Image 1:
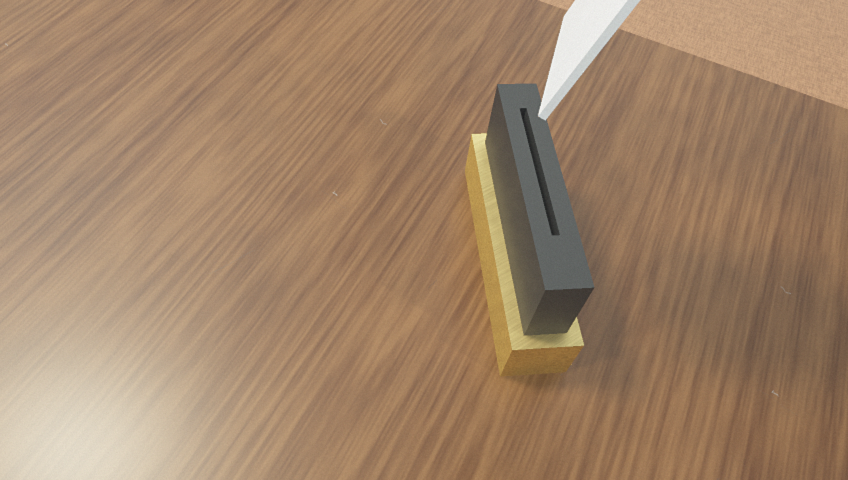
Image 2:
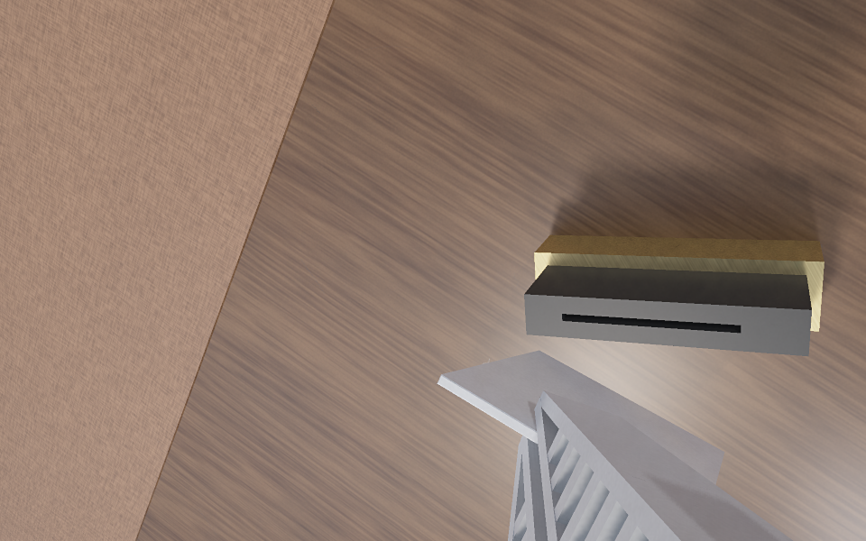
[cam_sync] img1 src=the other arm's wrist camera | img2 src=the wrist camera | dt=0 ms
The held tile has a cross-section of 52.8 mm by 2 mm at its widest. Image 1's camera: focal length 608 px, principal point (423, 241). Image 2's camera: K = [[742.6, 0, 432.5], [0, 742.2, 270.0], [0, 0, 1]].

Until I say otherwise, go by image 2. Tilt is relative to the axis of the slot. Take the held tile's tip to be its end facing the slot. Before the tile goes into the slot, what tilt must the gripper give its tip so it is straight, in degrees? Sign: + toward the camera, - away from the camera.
+19°
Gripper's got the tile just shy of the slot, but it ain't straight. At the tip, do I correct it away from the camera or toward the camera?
Toward
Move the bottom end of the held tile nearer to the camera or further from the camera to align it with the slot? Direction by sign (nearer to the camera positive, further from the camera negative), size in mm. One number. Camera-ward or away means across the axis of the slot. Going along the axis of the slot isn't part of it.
5
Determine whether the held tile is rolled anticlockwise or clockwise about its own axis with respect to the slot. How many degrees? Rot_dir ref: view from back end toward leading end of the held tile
23° clockwise
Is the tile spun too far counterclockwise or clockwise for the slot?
Clockwise
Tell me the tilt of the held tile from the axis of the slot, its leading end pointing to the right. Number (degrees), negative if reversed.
7
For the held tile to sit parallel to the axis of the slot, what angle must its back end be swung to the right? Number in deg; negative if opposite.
7
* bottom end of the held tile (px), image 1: (555, 63)
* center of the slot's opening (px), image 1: (538, 167)
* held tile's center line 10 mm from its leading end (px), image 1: (577, 32)
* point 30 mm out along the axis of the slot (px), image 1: (561, 97)
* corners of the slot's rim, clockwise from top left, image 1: (519, 108), (526, 108), (560, 235), (551, 235)
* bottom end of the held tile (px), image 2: (625, 401)
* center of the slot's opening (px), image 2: (647, 323)
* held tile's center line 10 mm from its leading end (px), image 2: (618, 407)
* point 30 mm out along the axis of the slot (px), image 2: (632, 364)
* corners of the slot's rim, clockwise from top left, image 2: (561, 313), (741, 325), (740, 333), (562, 321)
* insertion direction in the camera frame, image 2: [0.39, -0.32, 0.86]
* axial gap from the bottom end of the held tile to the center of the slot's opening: 42 mm
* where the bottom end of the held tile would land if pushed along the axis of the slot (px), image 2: (647, 337)
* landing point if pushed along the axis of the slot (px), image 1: (523, 167)
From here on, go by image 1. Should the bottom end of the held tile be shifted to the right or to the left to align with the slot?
right
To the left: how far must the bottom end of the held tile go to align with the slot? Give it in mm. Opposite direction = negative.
-4
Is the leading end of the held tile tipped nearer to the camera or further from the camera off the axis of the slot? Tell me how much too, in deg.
10° nearer
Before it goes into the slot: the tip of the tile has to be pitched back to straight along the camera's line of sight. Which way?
Away from the lens
